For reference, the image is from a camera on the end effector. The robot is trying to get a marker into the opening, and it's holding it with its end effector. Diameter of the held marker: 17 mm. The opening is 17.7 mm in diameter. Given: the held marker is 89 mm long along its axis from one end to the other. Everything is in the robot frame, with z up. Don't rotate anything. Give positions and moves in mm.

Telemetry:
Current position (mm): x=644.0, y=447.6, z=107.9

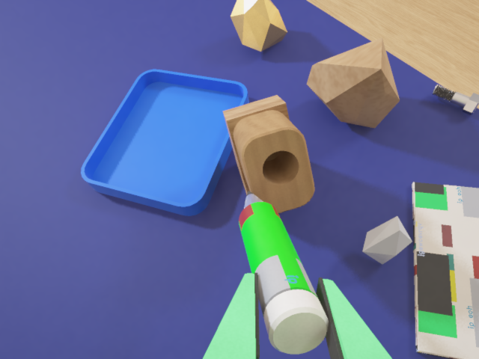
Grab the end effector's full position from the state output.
x=644.0, y=447.6, z=107.9
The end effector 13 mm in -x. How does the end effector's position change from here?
x=-13.0, y=0.0, z=0.0
